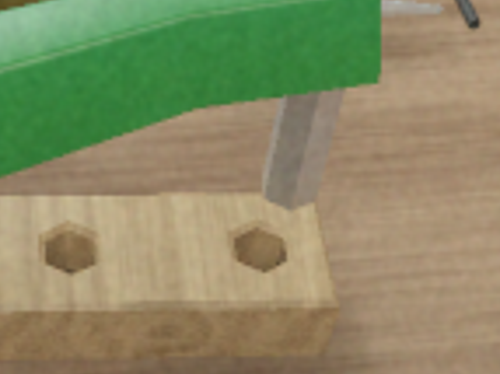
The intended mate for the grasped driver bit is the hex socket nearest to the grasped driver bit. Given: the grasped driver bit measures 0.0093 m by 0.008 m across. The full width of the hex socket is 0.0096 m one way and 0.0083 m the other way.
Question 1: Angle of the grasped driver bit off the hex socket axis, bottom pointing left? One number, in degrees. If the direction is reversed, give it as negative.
0
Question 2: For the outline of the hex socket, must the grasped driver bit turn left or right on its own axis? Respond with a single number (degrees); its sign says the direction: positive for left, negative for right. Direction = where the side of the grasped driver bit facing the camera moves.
-5
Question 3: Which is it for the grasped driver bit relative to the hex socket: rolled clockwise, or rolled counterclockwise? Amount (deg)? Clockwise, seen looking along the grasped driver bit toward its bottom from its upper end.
clockwise, 5 degrees
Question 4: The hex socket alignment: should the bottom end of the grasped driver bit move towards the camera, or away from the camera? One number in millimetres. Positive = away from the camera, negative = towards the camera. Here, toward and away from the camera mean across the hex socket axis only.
0
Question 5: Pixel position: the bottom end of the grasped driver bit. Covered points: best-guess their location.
[288, 191]
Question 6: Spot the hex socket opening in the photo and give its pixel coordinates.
[261, 246]
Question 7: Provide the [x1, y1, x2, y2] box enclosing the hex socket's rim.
[234, 225, 288, 267]
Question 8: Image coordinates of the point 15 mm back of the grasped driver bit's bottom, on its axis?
[304, 123]
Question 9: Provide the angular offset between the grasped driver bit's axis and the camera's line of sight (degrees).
44 degrees
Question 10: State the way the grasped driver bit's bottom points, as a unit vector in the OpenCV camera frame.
[-0.03, 0.64, 0.77]
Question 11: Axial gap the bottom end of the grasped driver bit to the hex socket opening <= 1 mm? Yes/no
no
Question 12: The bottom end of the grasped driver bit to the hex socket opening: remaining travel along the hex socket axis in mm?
14 mm
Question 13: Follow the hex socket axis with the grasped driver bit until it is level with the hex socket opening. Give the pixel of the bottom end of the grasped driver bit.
[273, 251]
